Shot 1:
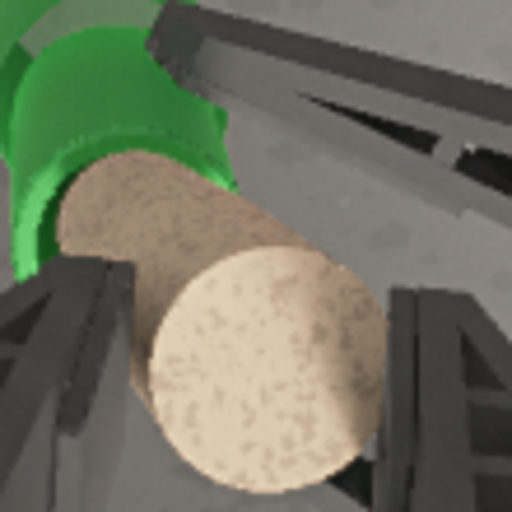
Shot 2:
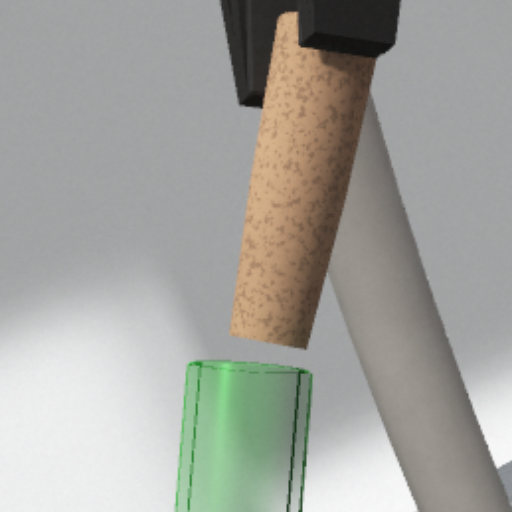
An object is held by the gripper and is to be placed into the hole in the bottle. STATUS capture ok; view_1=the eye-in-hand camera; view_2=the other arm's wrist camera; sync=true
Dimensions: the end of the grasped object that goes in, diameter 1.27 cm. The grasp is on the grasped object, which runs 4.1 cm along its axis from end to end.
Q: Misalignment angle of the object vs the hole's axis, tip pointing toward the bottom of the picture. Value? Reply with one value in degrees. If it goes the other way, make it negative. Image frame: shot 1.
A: 3
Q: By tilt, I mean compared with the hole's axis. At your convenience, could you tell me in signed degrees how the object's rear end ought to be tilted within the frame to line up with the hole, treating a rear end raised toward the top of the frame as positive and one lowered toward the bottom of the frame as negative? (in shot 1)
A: -3°
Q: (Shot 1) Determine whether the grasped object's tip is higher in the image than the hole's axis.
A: Yes
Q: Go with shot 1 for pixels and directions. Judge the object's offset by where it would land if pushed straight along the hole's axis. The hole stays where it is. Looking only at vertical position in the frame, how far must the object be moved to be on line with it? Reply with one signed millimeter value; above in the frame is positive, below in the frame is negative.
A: -2.3 mm
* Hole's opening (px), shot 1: [130, 246]
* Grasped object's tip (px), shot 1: [133, 227]
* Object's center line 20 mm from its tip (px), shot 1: [194, 289]
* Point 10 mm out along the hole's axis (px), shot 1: [136, 284]
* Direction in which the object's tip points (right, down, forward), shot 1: [-0.16, -0.14, 0.98]
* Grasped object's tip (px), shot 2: [267, 342]
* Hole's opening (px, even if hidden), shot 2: [250, 367]
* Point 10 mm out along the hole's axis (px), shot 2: [256, 291]
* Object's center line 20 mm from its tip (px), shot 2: [297, 190]
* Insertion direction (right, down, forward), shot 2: [-0.08, 1.00, 0.00]
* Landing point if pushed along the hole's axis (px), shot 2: [265, 369]
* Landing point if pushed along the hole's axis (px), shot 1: [132, 214]
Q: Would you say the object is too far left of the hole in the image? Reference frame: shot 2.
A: No
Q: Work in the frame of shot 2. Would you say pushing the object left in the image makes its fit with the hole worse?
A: No
